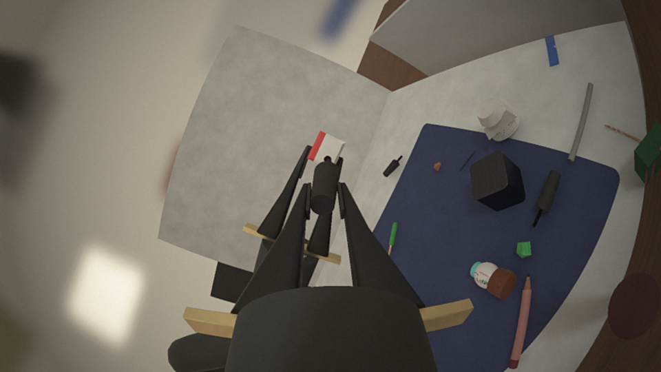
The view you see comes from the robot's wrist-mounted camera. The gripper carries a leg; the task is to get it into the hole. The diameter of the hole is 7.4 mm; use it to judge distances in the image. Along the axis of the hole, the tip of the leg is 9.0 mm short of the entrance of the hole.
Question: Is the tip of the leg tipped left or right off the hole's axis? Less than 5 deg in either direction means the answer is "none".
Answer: none

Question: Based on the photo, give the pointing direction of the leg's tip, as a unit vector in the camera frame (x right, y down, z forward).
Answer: [0.05, -0.49, 0.87]

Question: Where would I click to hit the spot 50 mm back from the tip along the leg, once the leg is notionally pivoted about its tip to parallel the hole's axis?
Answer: (329, 166)

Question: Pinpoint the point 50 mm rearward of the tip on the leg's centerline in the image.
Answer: (324, 188)

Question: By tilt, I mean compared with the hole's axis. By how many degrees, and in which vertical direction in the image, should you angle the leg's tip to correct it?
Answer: 19° down

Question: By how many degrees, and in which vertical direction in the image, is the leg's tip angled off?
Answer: 19° up

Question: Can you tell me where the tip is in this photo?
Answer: (328, 161)

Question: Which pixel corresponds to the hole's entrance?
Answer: (327, 159)

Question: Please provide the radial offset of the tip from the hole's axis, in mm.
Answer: 2 mm
